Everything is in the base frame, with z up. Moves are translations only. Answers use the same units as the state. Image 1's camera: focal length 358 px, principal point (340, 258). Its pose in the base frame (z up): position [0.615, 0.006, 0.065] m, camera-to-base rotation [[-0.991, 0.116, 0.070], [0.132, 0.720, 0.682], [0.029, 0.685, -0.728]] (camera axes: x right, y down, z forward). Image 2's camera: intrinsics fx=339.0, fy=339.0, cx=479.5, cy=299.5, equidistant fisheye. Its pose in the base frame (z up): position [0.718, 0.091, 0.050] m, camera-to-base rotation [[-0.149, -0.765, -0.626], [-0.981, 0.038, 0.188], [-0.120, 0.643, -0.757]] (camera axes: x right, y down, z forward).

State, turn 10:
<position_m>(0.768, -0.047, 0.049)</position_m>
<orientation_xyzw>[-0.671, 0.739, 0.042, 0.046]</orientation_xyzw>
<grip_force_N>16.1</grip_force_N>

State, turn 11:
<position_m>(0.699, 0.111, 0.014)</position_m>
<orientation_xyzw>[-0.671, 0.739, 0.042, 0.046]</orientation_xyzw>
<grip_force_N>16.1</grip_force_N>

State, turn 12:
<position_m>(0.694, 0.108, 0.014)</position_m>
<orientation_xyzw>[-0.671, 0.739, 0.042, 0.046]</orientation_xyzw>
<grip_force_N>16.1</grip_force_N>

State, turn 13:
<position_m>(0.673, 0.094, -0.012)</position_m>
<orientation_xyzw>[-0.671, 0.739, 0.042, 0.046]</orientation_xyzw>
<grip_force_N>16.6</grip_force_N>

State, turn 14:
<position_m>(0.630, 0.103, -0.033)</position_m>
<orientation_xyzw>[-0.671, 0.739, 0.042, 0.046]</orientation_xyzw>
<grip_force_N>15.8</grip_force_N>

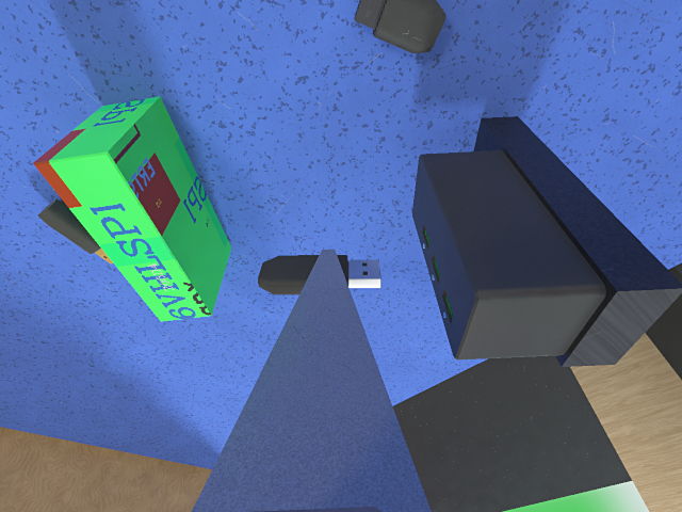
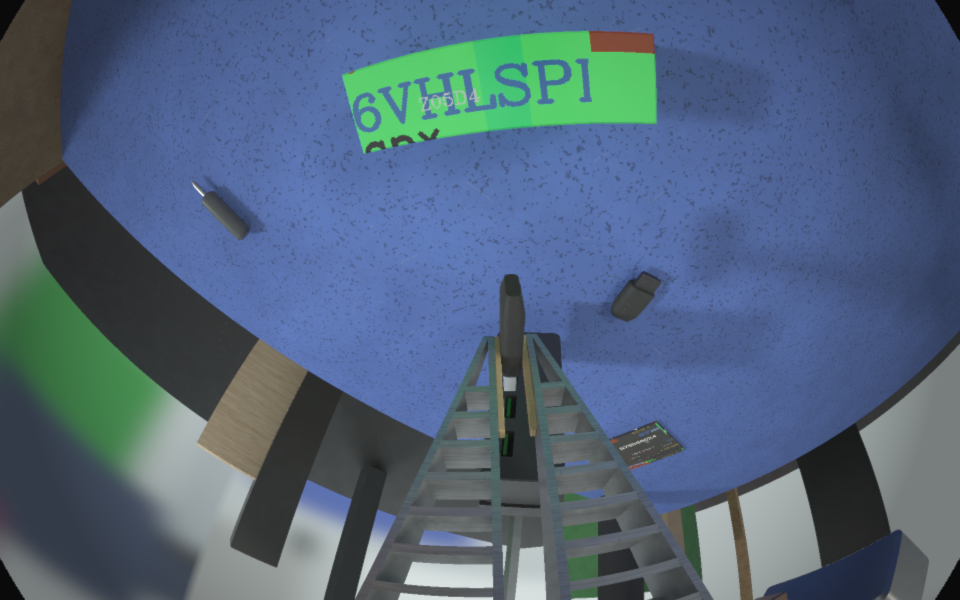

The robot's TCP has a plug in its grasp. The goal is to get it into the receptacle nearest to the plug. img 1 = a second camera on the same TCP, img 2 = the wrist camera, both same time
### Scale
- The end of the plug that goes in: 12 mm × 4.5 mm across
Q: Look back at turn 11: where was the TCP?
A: (0.699, 0.111, 0.014)
